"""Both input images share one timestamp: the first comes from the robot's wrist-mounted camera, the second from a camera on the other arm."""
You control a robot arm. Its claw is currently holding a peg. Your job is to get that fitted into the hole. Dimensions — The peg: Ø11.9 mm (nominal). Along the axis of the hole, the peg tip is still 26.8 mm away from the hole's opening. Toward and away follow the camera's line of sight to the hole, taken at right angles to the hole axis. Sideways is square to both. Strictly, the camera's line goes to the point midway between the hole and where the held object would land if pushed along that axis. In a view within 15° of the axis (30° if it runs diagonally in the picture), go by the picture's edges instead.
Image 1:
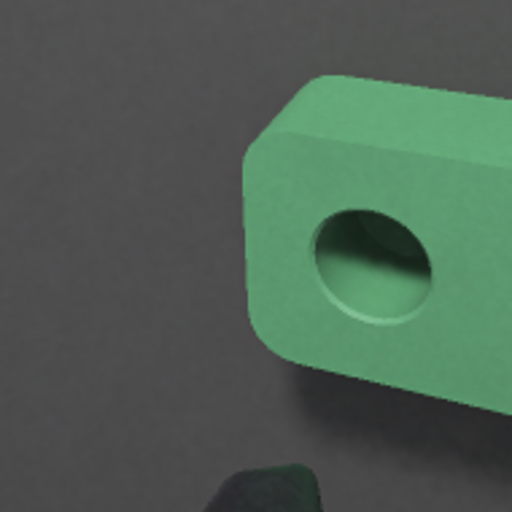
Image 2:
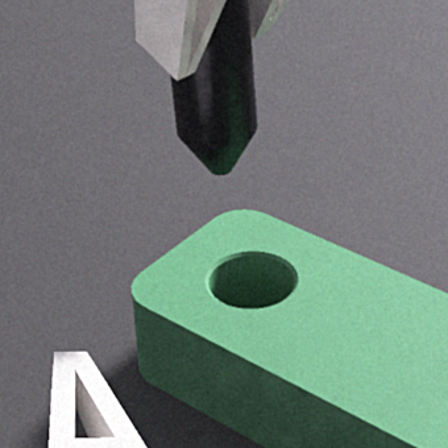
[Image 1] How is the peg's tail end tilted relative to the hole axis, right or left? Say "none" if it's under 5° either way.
none
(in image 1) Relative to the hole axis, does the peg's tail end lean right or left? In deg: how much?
left, 3°
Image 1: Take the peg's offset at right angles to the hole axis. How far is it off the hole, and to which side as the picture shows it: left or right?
5.1 mm to the right
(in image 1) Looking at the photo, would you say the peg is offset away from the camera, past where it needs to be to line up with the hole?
Yes
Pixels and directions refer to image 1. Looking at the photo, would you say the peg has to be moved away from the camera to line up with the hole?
No
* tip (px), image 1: (302, 477)
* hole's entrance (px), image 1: (370, 267)
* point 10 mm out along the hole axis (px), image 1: (341, 314)
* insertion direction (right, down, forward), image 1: [0.43, -0.33, 0.84]
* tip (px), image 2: (221, 169)
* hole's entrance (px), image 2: (251, 279)
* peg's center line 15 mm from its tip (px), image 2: (212, 80)
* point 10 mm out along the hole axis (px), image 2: (250, 230)
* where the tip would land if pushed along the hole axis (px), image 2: (227, 309)
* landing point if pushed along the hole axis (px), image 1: (384, 331)
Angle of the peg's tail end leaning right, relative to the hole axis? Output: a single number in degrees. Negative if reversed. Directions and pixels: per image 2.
-2
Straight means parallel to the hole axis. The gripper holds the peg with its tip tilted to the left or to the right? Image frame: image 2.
The tip is tilted to the right.
